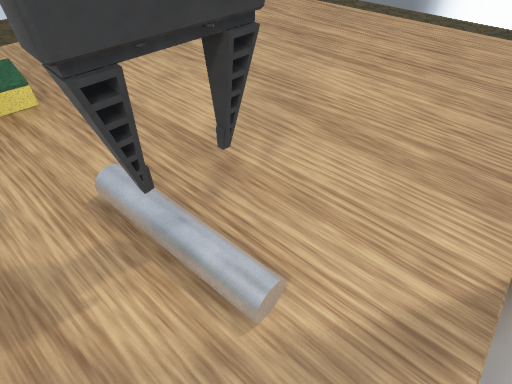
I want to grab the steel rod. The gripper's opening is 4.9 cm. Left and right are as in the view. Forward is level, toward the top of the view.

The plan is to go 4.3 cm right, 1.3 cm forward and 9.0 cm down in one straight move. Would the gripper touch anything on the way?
Yes.
